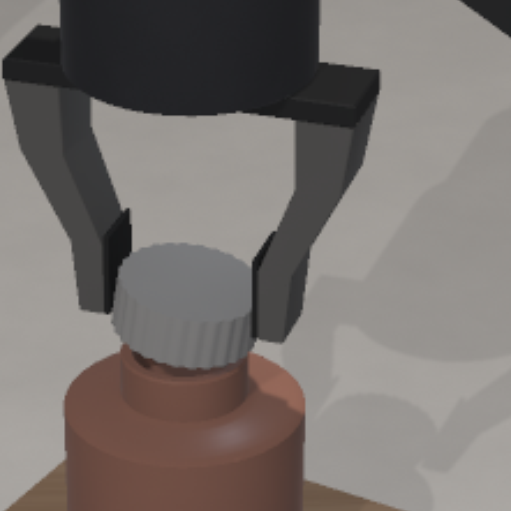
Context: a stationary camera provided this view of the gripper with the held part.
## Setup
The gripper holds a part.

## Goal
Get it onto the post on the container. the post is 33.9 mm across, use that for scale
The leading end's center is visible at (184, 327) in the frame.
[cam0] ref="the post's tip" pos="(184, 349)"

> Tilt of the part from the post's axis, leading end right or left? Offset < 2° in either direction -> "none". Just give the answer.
Left
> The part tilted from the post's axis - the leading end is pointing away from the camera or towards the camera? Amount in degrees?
3° away
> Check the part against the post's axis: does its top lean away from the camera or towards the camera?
Towards
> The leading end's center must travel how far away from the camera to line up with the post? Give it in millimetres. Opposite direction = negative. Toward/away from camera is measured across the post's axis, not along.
0.1
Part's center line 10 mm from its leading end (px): (189, 295)
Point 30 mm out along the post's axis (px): (184, 248)
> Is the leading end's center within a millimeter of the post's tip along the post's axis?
No
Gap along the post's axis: 6.9 mm
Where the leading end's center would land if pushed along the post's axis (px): (184, 350)
